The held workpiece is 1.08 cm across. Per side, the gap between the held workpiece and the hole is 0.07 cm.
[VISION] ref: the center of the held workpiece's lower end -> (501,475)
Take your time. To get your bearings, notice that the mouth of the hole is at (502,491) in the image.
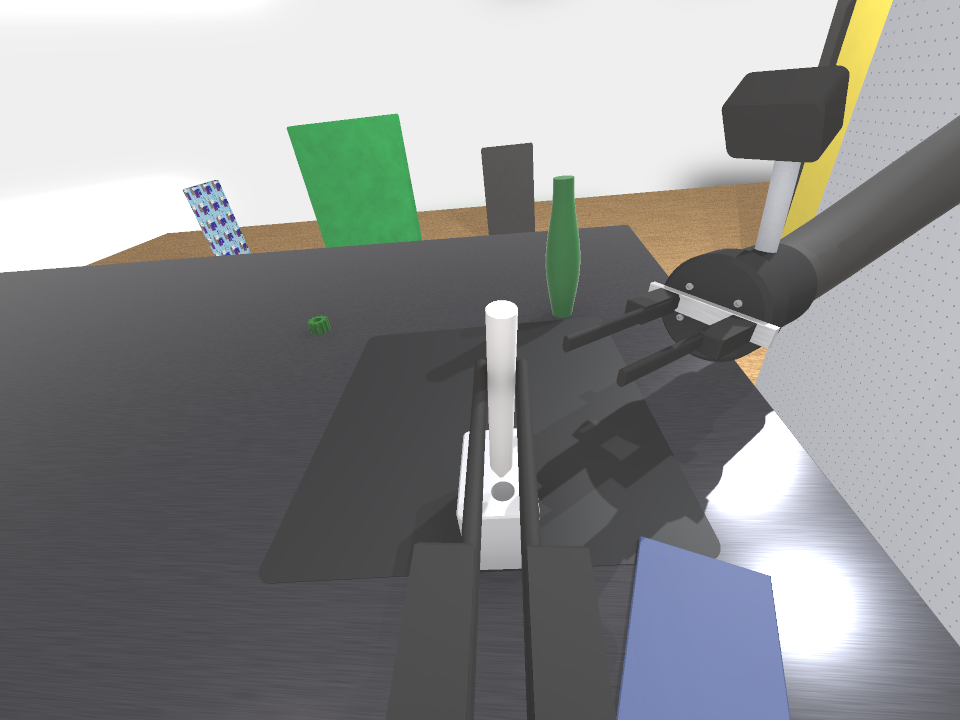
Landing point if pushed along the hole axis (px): (502,487)
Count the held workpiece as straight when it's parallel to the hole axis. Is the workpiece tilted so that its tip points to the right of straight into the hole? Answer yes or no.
no
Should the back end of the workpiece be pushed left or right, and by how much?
Left, 4°
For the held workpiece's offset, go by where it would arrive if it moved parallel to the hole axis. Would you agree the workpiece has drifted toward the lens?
No
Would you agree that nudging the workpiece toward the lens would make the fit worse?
No
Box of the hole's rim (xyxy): [491, 481, 514, 501]
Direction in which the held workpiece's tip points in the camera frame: [0.03, 0.75, 0.66]
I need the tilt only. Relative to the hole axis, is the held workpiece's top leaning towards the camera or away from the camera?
Towards
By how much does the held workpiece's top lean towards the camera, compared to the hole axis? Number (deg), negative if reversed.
8
